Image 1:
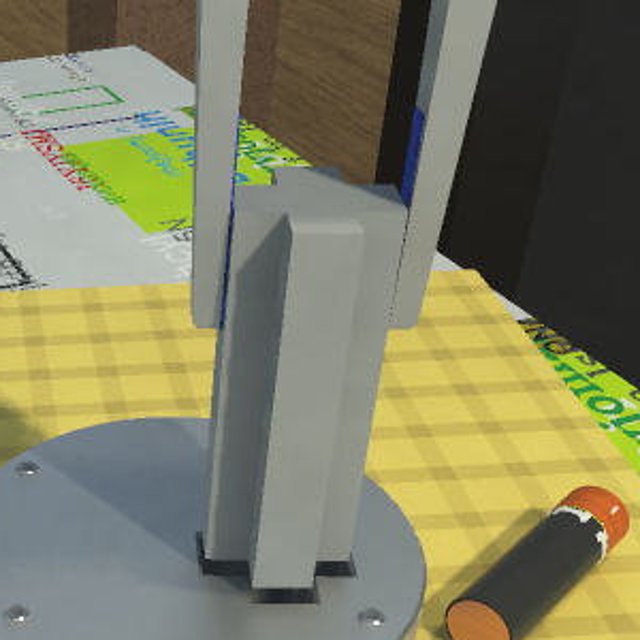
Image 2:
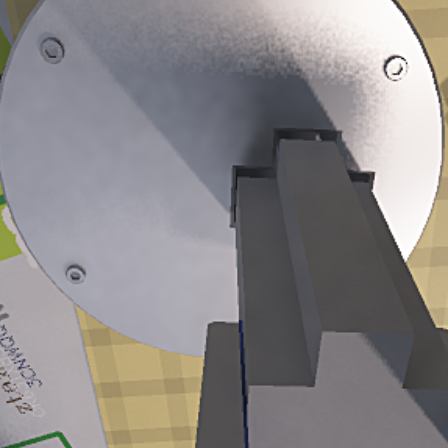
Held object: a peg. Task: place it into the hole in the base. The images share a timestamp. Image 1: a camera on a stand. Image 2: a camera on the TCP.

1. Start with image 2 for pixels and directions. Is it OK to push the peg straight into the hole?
Yes. It's lined up and straight, so guide it straight in.
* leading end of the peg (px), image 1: [273, 542]
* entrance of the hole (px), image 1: [274, 553]
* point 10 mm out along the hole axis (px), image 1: [278, 518]
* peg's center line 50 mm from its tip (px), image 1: [297, 351]
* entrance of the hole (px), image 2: [301, 200]
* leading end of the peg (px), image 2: [300, 204]
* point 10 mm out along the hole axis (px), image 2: [305, 216]
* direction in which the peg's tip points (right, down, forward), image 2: [-0.03, -0.59, 0.81]
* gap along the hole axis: 3.2 mm
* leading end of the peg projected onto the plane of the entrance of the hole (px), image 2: [299, 199]
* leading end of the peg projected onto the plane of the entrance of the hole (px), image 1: [272, 553]
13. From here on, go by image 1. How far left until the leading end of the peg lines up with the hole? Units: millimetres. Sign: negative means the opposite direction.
-0.4
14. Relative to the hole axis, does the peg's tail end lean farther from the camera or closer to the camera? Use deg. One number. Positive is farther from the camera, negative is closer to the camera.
0
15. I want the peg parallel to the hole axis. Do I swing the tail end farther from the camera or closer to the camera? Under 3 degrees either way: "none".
none
